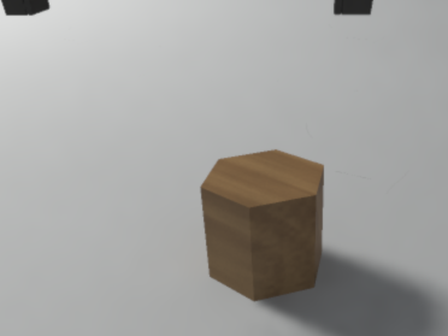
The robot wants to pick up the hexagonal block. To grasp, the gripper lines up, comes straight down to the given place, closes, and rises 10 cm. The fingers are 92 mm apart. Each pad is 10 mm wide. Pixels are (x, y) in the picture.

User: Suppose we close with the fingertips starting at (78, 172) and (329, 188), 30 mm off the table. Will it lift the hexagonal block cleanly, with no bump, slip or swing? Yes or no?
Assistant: Yes
